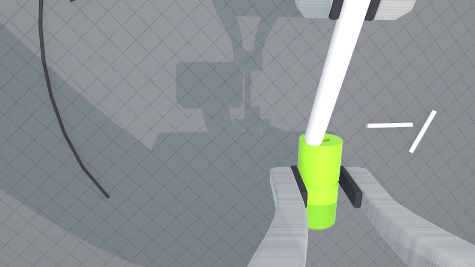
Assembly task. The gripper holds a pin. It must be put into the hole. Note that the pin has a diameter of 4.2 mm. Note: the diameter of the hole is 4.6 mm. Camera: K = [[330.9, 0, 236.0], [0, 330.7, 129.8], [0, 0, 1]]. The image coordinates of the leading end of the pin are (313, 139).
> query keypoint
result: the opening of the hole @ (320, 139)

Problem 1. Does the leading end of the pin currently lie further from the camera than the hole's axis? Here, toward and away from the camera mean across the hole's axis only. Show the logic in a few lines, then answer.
Tip at (313, 139), hole at (320, 139)
Gap along the axis ≈ 1.9 mm
Pushed straight in, it lands at (312, 146)
Its miss has a component of 8.3 px nearer to the camera
Scale that way ≈ 1.28 px/mm
Offset = 8.3 / 1.28 = 6.5 mm
Answer: no

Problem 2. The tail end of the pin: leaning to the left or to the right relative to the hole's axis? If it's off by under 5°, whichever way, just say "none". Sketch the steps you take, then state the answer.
Tip at (313, 139)
30 mm back along its center line: (348, 24)
If it were straight, that would be at (322, 3)
The difference has a component of 25.4 px to the right
At about 5.48 px/mm, that's 25.4 / 5.48 = 4.6 mm
Its tail end leans asin(4.6 / 30) = 9° that way, so its tip points to the left
Answer: right

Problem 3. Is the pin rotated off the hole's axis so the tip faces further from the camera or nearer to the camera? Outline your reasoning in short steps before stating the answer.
If it were straight, the pin would be seen about 72° from end-on
It's seen about 42° from end-on
Its tail end leans 72 - 42 = 30° nearer to the camera, so its tip points further from the camera
Answer: further

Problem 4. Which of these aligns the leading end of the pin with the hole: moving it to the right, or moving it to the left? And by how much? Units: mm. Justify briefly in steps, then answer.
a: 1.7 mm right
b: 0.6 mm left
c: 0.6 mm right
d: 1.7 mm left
Tip at (313, 139), hole at (320, 139)
Gap along the axis ≈ 1.9 mm
Pushed straight in, it lands at (312, 146)
Its miss has a component of 7.3 px to the left
Scale that way ≈ 4.18 px/mm
Offset = 7.3 / 4.18 = 1.7 mm
Answer: a

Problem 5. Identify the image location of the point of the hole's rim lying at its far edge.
(320, 136)

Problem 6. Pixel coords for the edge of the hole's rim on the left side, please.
(311, 138)

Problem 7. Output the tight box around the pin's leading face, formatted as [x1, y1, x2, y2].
[304, 132, 322, 146]

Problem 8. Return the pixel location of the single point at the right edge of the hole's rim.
(330, 139)

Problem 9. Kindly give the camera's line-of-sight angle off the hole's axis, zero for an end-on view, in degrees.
72°

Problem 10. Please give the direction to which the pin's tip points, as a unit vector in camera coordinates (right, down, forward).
[-0.02, 0.66, 0.75]

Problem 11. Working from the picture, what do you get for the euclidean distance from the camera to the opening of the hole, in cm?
8.7 cm
